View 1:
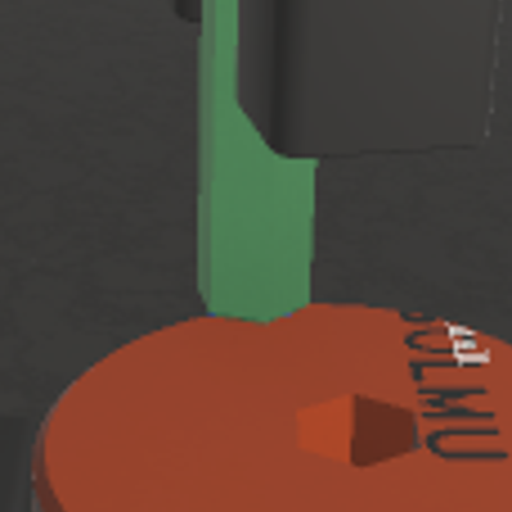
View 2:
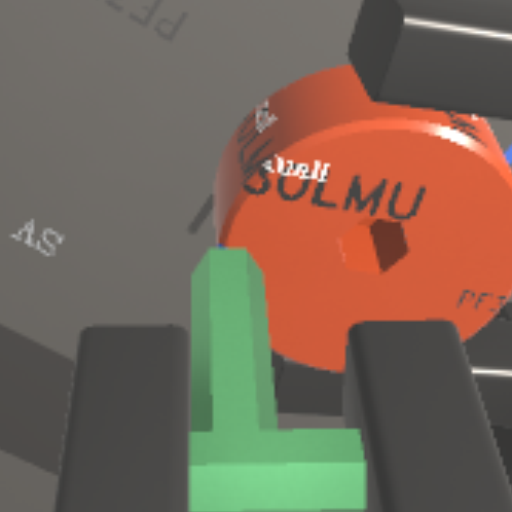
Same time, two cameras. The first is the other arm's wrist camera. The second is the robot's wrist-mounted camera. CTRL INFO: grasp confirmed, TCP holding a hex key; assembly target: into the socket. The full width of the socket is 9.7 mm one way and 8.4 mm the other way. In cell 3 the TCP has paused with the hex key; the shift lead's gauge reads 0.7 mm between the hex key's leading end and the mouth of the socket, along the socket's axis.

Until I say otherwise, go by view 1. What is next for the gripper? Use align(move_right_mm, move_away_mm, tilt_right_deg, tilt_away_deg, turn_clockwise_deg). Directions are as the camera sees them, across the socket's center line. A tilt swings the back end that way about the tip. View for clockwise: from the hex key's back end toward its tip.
align(8.1, -17.4, -1, -1, 13)
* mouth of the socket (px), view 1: [358, 429]
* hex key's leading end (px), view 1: [252, 301]
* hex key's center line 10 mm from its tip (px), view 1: [256, 185]
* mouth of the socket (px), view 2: [373, 246]
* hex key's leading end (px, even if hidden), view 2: [227, 271]
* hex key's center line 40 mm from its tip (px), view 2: [237, 508]
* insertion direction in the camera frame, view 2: [-0.03, -0.57, 0.82]
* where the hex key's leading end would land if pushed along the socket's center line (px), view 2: [227, 268]
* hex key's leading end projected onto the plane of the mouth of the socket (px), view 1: [252, 310]
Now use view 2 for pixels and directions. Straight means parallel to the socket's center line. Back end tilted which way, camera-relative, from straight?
Toward the camera.
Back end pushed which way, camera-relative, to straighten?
Away from the camera.
